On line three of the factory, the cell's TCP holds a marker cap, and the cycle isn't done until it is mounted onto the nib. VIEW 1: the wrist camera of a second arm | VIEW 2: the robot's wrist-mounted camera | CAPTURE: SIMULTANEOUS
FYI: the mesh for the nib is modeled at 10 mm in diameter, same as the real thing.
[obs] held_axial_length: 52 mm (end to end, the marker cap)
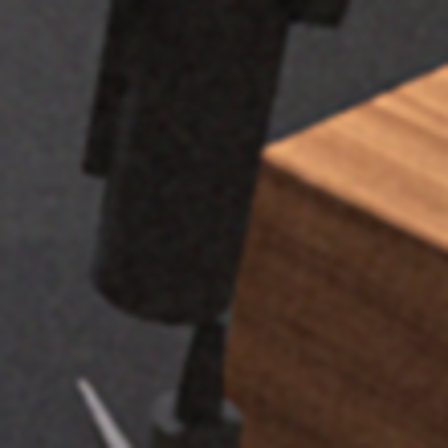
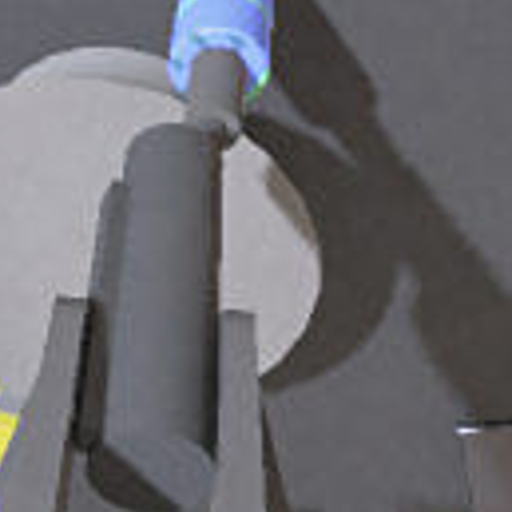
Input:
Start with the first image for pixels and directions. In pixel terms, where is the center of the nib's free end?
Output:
(210, 326)
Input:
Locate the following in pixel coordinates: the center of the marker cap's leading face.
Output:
(160, 287)
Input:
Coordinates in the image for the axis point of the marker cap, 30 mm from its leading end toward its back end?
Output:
(213, 13)
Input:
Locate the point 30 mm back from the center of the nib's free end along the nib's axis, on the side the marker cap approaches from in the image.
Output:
(250, 49)
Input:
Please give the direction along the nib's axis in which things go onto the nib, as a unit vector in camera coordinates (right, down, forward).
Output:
[-0.06, 0.92, 0.38]
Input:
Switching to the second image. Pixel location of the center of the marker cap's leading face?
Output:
(174, 160)
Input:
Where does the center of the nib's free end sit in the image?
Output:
(206, 174)
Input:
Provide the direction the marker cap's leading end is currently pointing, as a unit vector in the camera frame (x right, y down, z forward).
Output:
[0.04, -0.52, 0.85]
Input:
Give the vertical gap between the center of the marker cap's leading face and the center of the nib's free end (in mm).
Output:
1.7 mm
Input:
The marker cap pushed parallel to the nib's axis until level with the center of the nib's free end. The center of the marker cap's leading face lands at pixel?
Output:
(175, 152)
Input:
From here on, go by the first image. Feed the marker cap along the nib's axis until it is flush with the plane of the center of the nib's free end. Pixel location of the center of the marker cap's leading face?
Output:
(158, 302)
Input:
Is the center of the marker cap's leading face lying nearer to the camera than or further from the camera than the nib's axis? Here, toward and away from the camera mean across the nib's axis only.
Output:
Further
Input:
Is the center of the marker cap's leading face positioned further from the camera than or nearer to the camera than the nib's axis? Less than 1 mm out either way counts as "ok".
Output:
Further
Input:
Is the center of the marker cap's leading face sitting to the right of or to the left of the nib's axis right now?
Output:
Left
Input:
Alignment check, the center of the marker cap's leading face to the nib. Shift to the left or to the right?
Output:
Right
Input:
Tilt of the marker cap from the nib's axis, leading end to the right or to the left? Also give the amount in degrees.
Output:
Left, 2.8°
